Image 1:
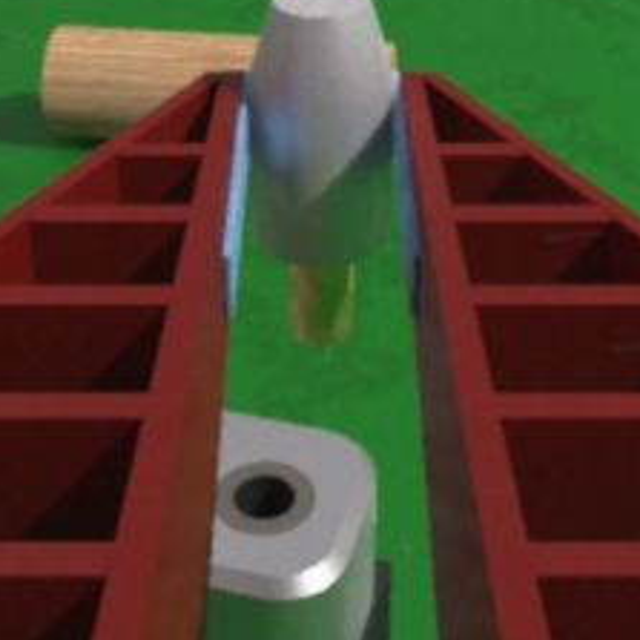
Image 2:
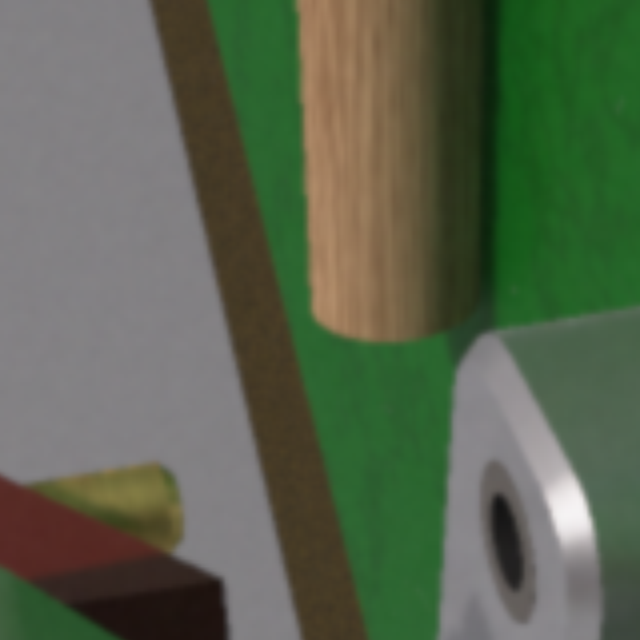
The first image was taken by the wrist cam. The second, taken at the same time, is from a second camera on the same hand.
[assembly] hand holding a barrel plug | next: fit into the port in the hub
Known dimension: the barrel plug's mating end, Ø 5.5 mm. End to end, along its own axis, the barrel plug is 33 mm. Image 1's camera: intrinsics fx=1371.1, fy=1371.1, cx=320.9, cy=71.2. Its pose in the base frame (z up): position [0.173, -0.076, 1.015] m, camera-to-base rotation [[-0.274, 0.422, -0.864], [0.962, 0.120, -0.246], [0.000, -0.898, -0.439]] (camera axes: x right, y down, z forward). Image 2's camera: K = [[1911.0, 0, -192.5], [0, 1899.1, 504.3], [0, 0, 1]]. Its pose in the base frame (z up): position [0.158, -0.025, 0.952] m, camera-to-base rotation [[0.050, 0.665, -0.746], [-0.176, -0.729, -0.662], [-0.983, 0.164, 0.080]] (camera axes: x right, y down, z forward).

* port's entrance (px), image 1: (264, 497)
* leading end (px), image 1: (321, 332)
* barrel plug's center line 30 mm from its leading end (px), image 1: (321, 28)
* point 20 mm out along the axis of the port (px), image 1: (260, 325)
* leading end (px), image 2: (178, 505)
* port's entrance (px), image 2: (507, 541)
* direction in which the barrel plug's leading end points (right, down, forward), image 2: [0.98, -0.16, -0.08]
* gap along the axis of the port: 18.6 mm
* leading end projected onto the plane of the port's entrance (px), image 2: (499, 453)
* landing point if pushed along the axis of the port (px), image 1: (321, 490)

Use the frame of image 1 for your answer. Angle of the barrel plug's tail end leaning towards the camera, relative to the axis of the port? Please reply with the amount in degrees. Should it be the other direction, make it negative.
0

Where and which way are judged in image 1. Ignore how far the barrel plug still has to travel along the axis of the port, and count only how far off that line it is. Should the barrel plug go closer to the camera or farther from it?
Closer

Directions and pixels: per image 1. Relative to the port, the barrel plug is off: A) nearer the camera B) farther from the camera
B

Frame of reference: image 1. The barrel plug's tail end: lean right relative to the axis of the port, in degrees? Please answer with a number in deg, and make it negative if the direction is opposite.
0

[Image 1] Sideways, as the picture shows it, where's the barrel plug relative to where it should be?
Too far right

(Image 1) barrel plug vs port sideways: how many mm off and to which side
5.4 mm, right
